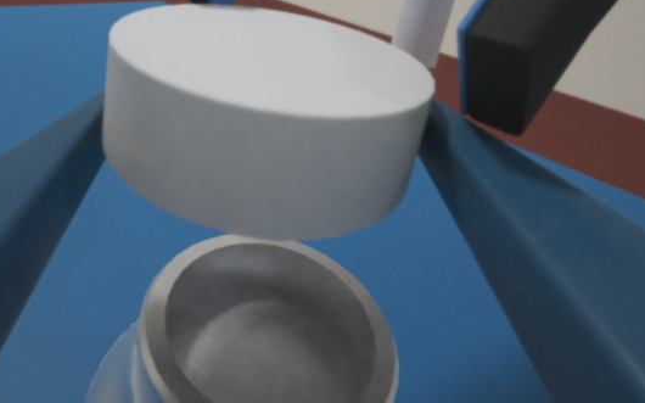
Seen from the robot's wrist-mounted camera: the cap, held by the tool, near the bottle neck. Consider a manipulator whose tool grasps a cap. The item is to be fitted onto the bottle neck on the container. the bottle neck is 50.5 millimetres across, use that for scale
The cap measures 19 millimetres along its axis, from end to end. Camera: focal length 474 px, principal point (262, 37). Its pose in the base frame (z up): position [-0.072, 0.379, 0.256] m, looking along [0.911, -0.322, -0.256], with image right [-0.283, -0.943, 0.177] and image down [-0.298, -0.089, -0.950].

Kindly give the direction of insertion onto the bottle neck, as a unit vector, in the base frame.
[0.00, 0.00, -1.00]
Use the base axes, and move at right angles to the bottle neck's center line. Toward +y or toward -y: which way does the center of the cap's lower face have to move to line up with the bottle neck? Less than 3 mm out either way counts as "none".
-y
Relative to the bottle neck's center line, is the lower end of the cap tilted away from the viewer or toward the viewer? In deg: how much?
1 degree away
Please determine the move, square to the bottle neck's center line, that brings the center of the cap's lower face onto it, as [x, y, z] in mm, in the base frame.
[-8.5, -6.6, 0.0]
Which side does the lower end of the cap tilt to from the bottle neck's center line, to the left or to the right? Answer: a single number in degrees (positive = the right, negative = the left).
1
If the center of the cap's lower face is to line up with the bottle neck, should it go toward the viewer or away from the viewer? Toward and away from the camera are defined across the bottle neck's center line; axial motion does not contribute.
toward
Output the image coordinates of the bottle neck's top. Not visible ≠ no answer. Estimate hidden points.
(271, 316)
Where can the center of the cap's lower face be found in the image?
(257, 138)
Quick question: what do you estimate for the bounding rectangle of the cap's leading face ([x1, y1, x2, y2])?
[103, 80, 406, 241]
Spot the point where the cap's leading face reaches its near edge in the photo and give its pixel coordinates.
(226, 234)
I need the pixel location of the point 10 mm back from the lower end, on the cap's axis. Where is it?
(265, 89)
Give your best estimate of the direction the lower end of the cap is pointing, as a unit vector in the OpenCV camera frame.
[-0.15, 0.95, 0.28]
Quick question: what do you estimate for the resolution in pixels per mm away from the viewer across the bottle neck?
4.1
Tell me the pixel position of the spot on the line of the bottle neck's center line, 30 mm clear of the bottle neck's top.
(301, 183)
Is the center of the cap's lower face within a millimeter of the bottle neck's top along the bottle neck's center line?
no
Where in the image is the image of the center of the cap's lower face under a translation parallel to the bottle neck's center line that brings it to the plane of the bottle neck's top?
(229, 285)
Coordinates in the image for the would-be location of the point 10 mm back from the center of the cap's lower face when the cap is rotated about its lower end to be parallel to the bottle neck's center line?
(267, 89)
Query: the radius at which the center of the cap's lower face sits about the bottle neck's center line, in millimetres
10.8
